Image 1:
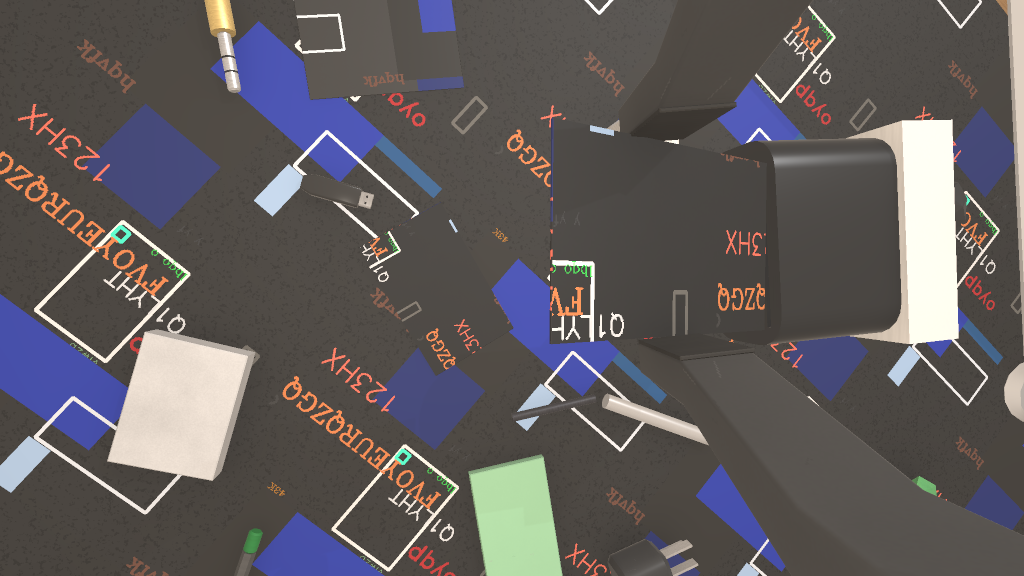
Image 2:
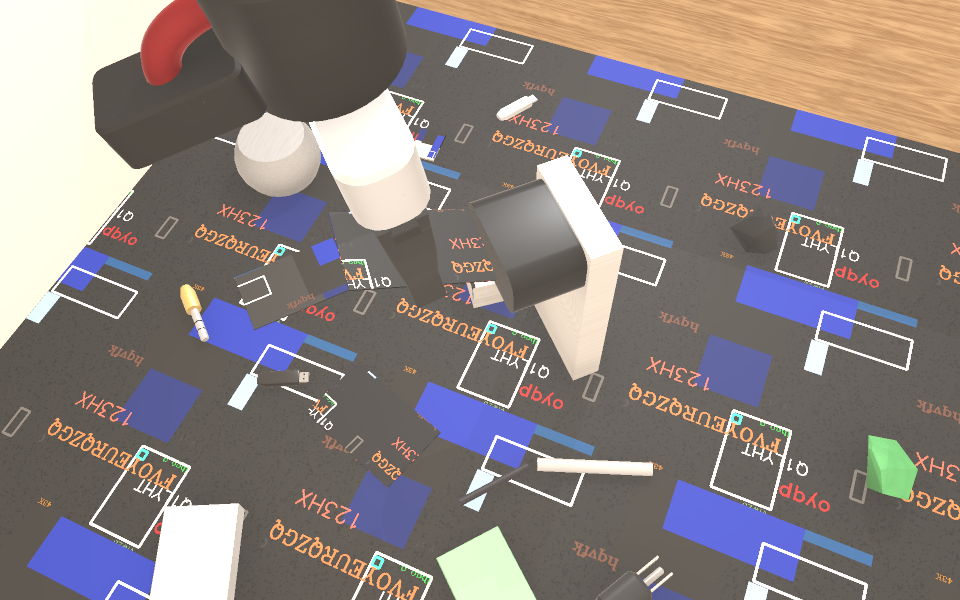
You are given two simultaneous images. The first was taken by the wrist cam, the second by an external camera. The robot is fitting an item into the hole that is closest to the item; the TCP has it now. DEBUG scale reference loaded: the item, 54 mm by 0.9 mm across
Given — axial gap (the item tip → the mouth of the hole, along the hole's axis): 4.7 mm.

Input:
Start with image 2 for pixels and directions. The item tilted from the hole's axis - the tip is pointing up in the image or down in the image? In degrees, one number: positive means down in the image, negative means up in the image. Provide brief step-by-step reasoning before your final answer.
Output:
Tip at [482, 243]
50 mm back along its center line: [401, 247]
If it were straight, that would be at [402, 272]
The difference has a component of 23.2 px up in the image
At about 1.78 px/mm, that's 23.2 / 1.78 = 13.0 mm
Its back end leans asin(13.0 / 50) = 15° that way, so its tip points down in the image
=> 15
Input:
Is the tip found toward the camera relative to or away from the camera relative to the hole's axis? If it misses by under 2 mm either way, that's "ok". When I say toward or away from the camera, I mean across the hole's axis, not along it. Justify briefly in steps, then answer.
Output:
Image 2: tip at [482, 243], hole at [490, 246]
Image 1: tip at [764, 247], hole at [765, 246]
Let g be the gap along the axis, d the offset away from image 2's camera, and s the offset downward in image 2
s ≈ -2.9 mm
In image 2 it looks 3.6 mm out along the axis: 0.98 g + 0.2 d = 3.6
In image 1 it looks 0.2 mm across the axis (down is positive): -0.54 d + 0.84 s = 0.2
Solving: g = 4.7 mm, d = -4.9 mm
=> toward
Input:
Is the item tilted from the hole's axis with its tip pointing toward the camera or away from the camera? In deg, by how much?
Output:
away, 15°
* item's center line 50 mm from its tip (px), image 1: [656, 239]
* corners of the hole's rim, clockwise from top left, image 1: [759, 166], [763, 165], [771, 326], [767, 325]
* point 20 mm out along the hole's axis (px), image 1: [711, 250]
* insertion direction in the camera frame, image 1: [0.98, -0.08, 0.19]
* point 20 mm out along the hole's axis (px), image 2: [458, 257]
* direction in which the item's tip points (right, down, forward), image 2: [0.91, -0.07, 0.42]
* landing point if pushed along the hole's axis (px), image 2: [490, 241]
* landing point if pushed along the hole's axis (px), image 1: [777, 246]
